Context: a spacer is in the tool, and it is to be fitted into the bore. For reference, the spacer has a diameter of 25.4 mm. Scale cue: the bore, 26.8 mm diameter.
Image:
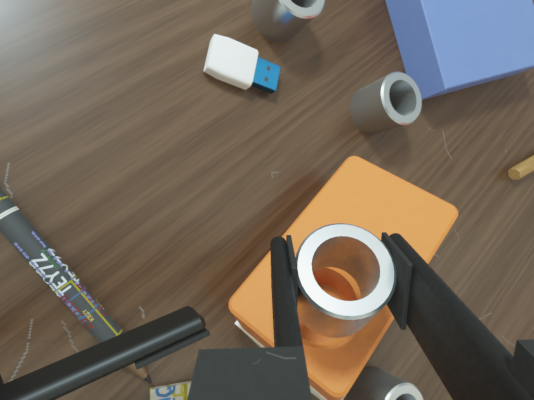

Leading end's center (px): (332, 293)
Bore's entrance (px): (318, 300)
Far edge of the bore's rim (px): (322, 264)
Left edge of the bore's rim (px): (280, 295)
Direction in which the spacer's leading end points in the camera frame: [0.01, 0.51, 0.86]
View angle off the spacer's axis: 19 degrees
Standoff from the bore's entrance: 17.2 mm
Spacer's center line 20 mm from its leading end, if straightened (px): (335, 270)
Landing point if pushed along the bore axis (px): (330, 309)
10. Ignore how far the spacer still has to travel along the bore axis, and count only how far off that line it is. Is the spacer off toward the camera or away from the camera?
toward the camera
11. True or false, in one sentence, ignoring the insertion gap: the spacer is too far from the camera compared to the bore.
False, it is not too far from the camera.
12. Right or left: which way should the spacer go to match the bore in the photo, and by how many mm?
Left, 4.1 mm
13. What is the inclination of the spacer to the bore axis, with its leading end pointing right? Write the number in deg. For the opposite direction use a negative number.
-6
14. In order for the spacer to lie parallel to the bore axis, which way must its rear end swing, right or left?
Left
